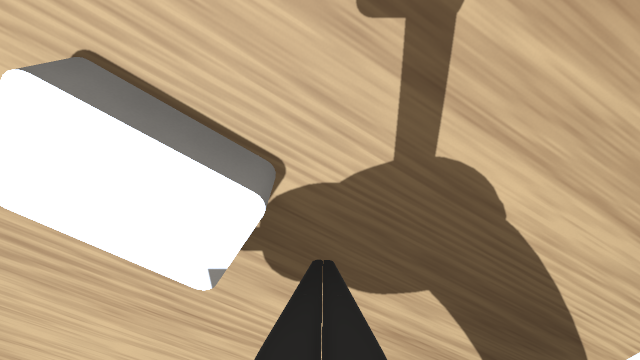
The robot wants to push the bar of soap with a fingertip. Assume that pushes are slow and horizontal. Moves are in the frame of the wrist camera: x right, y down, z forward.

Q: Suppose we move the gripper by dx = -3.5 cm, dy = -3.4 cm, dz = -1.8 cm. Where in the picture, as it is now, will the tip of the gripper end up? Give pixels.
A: (228, 185)

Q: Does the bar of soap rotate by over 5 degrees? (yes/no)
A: yes
